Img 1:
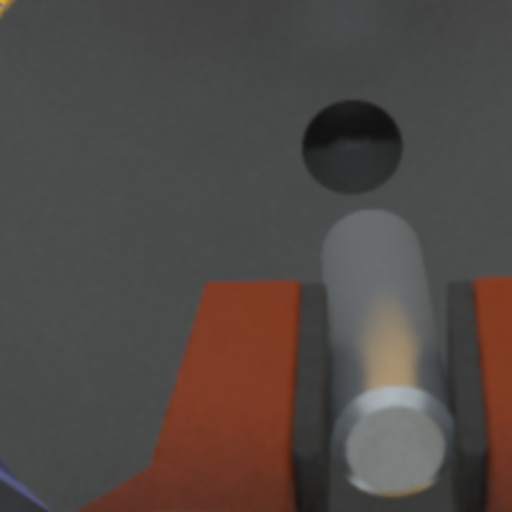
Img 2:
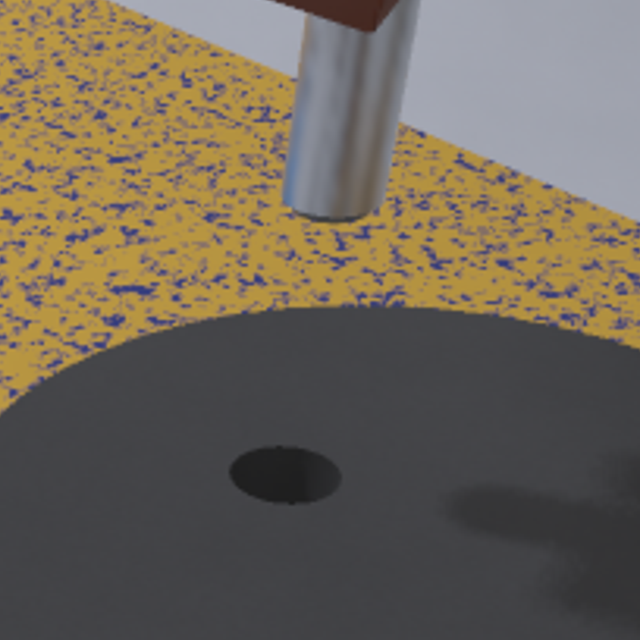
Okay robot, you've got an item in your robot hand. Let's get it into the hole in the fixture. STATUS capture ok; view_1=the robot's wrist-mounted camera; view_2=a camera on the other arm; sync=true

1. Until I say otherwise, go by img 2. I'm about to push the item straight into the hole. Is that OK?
Yes. It's lined up and straight, so guide it straight in.
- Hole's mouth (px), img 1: (352, 147)
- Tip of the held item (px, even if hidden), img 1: (370, 251)
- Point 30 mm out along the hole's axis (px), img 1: (365, 264)
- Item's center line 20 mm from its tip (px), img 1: (383, 353)
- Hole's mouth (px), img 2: (285, 474)
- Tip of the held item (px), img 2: (330, 206)
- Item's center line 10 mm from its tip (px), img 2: (349, 92)
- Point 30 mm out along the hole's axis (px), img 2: (332, 175)
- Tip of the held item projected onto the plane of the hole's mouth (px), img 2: (288, 471)
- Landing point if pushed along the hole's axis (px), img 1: (358, 148)
